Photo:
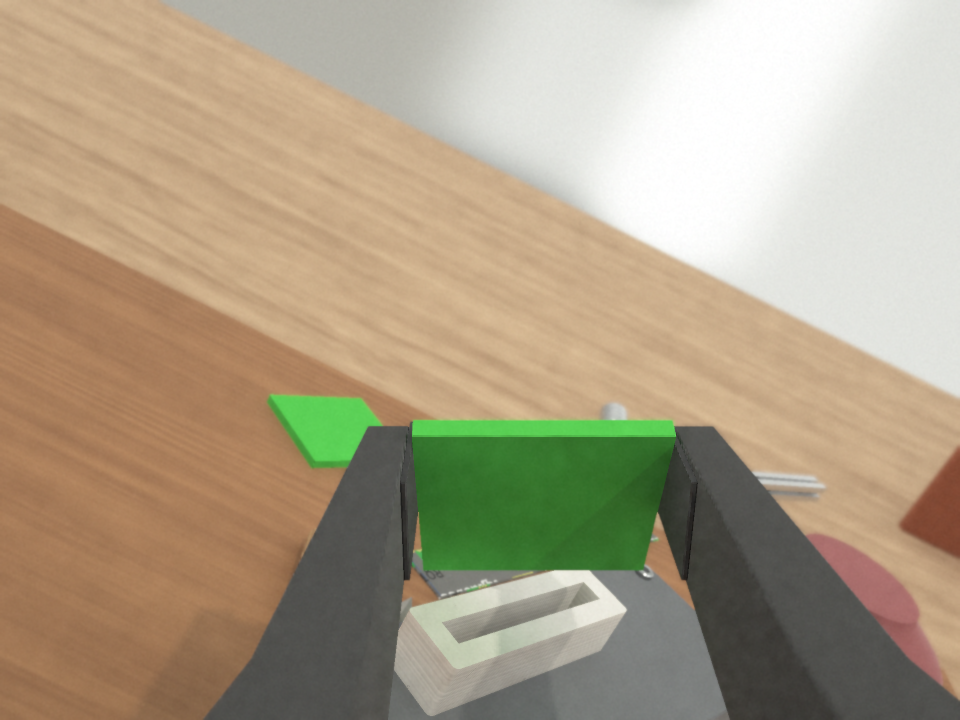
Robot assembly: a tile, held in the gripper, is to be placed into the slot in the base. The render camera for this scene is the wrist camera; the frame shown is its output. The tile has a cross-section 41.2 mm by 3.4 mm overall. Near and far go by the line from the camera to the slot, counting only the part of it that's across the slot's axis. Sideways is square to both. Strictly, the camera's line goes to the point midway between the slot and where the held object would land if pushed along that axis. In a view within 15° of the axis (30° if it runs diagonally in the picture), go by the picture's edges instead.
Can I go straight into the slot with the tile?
Not yet. Swing the tile's tail end 13° right and 30° farther from the camera, pivoting on its bottom. Roll it 37° counterclockwise, as seen from its tail end. Shift the tile 4 mm right and 3 mm farther from the camera. Then slide it straight in.
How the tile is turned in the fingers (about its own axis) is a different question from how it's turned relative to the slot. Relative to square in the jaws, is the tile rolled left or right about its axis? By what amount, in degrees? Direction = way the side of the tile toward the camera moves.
0°
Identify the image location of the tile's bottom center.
(532, 563)
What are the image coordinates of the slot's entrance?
(527, 609)
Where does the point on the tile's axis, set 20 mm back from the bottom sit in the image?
(537, 500)
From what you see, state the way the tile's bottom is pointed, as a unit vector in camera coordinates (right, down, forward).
[0.00, 0.70, 0.71]
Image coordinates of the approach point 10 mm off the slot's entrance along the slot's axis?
(550, 571)
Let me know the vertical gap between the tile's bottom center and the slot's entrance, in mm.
11
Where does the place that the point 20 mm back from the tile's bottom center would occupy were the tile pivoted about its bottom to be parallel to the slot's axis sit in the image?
(581, 480)
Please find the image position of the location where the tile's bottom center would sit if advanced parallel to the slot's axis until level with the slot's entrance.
(507, 606)
